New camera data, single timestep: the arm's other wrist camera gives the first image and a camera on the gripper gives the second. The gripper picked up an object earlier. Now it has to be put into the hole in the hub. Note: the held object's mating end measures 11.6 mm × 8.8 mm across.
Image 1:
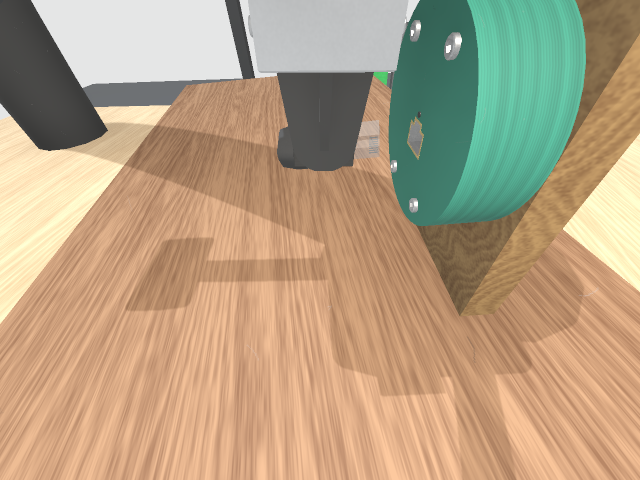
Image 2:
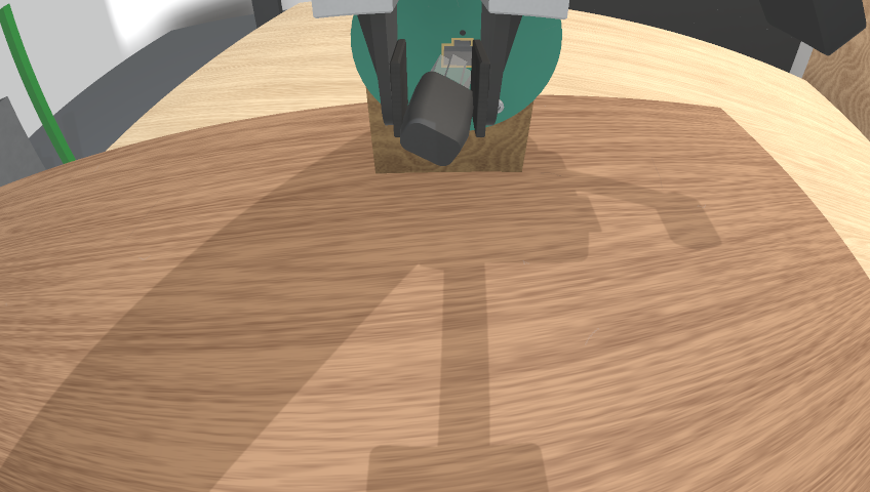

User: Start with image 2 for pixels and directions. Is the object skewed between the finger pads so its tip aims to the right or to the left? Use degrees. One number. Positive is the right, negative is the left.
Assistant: 10
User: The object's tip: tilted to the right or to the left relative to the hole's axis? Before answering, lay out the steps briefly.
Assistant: Tip at x=451, y=70
30 mm back along its center line: x=436, y=123
If it were straight, that would be at x=459, y=113
The difference has a component of 25.1 px to the left
At about 3.87 px/mm, that's 25.1 / 3.87 = 6.5 mm
Its tail end leans asin(6.5 / 30) = 13° that way, so its tip points to the right
Final answer: Right
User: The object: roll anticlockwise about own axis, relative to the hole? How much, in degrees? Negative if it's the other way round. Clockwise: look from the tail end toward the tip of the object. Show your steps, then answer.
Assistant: Across its tip, its midline runs from x=435, y=61 to x=467, y=78
Matched to the hole, that would run from x=433, y=68 to x=470, y=71
So it's rolled about 27° clockwise
Final answer: -27
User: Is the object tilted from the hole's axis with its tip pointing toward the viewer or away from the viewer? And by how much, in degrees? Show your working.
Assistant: Tip at x=451, y=70
30 mm back along its center line: x=436, y=123
If it were straight, that would be at x=459, y=113
The difference has a component of 6.9 px away from the viewer
At about 3.33 px/mm, that's 6.9 / 3.33 = 2.1 mm
Its tail end leans asin(2.1 / 30) = 4° that way, so its tip points toward the viewer
Final answer: 4° toward
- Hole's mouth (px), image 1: x=414, y=139
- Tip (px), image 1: x=379, y=138
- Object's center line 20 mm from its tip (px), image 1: x=327, y=143
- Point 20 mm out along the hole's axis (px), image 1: x=360, y=143
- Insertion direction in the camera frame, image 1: [1.00, -0.08, 0.00]
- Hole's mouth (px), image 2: x=461, y=55
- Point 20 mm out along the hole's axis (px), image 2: x=467, y=78
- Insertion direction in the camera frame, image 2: [-0.03, -0.74, 0.67]
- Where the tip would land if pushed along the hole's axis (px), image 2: x=449, y=57
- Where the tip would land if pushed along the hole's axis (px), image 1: x=411, y=136
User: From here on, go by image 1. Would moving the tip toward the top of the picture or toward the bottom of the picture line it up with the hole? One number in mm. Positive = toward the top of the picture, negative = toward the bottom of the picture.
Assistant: -1.2
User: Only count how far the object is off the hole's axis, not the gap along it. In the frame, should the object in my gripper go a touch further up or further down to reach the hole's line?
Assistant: down
